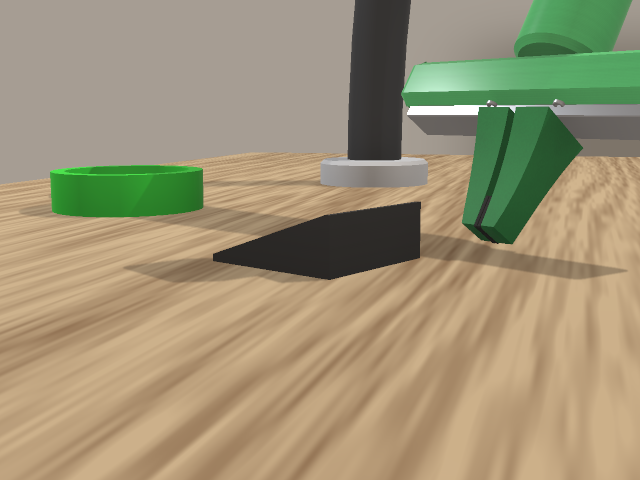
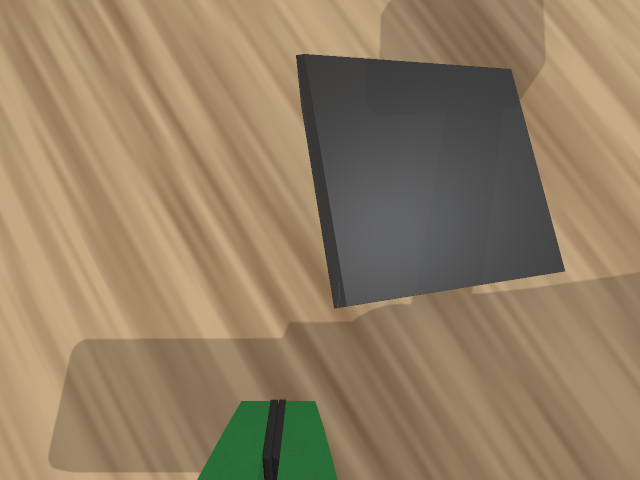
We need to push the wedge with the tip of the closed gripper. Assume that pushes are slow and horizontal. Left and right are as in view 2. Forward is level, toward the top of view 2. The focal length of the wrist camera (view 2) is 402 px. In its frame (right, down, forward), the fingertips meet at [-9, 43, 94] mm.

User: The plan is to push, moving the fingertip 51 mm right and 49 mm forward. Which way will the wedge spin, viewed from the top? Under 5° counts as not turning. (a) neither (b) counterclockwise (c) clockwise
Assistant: b
